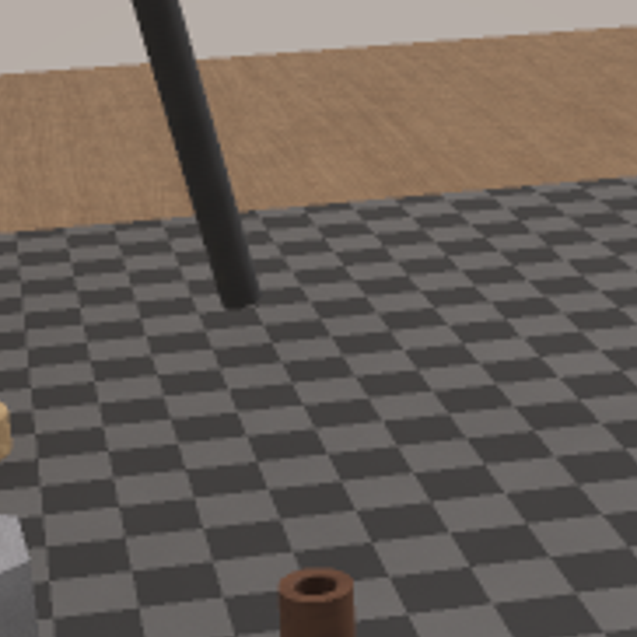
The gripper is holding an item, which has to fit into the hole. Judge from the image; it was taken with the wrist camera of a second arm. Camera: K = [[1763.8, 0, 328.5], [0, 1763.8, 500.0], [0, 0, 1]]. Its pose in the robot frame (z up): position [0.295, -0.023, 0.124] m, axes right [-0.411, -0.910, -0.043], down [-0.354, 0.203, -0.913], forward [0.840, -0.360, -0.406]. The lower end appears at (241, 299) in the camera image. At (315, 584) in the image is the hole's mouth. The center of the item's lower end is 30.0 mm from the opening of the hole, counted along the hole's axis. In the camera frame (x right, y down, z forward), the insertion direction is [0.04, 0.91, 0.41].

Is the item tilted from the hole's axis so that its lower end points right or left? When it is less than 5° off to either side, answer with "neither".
Right

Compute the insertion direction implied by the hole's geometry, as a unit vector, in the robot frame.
[0.00, 0.00, -1.00]

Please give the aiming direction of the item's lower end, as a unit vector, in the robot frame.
[0.05, -0.23, -0.97]

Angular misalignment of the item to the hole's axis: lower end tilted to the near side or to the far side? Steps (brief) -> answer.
If it were straight, the item would be seen about 73° from end-on
It's seen about 66° from end-on
Its tail end leans 73 - 66 = 7° to the near side, so its lower end points to the far side
Answer: Far side

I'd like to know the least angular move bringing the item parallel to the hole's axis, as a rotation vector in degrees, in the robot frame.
[13, 3, 0]

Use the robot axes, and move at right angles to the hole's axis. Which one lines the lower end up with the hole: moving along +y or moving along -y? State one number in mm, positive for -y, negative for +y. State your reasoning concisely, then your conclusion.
Move right ≈ 5.7 mm, along [-0.37, -0.93, 0.00]
Move to the far side ≈ -3.9 mm, along [0.93, -0.37, 0.00]
y: 5.7 × -0.93 + -3.9 × -0.37 = -3.9 mm
Answer: +3.9

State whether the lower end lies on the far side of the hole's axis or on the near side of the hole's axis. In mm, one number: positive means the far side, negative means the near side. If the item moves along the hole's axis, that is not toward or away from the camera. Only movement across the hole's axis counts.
+3.9

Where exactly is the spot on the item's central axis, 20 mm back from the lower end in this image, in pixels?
(186, 109)

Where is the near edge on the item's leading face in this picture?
(242, 308)

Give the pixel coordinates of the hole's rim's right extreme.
(336, 583)

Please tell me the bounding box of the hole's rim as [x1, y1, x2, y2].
[294, 575, 336, 594]

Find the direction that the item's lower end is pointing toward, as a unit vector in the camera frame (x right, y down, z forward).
[0.23, 0.82, 0.52]

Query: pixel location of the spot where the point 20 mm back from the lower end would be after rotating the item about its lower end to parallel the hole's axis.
(228, 96)

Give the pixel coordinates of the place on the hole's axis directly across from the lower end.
(301, 308)

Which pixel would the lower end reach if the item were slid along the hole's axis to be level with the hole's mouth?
(259, 571)
